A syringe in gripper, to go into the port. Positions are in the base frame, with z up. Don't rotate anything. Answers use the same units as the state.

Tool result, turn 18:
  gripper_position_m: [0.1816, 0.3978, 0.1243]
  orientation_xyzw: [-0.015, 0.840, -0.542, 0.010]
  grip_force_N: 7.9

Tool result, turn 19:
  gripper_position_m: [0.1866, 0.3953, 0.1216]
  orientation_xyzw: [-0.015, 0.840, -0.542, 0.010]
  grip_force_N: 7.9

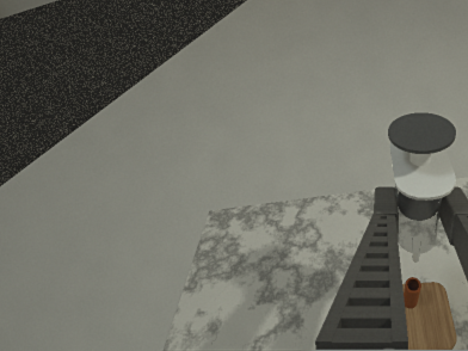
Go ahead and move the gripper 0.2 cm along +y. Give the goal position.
[0.1866, 0.3973, 0.1216]
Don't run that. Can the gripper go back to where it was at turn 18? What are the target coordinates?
[0.1816, 0.3978, 0.1243]
